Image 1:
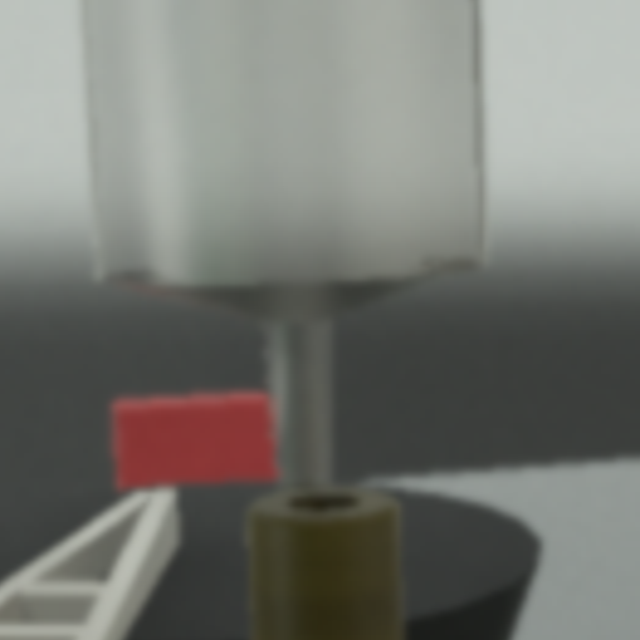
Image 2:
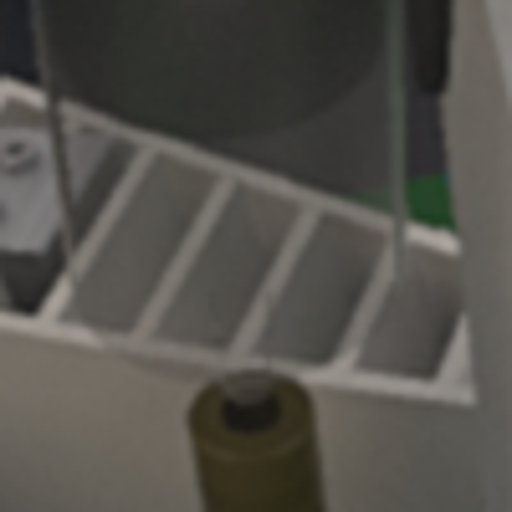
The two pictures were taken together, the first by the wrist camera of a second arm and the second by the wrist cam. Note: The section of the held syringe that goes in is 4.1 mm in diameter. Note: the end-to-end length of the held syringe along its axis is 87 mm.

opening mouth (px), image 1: (323, 502)
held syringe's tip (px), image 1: (303, 485)
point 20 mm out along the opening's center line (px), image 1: (314, 173)
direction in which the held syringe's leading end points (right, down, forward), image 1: [0.03, 0.99, 0.15]
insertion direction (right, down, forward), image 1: [0.02, 0.98, 0.18]
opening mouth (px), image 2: (250, 411)
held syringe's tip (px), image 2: (247, 388)
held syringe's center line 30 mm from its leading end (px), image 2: (223, 86)
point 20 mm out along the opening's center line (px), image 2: (223, 221)
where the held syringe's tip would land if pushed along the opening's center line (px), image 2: (249, 398)
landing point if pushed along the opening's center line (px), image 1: (304, 504)
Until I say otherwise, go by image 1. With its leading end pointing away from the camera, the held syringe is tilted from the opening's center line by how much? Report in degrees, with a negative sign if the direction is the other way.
-2.2
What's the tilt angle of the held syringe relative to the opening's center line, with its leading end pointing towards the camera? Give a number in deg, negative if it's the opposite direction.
2.2
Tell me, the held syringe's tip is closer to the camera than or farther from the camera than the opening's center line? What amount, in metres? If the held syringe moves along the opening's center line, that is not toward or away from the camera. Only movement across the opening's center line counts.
closer, 0.0005 m
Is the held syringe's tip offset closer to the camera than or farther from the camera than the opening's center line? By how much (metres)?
closer, 0.0005 m
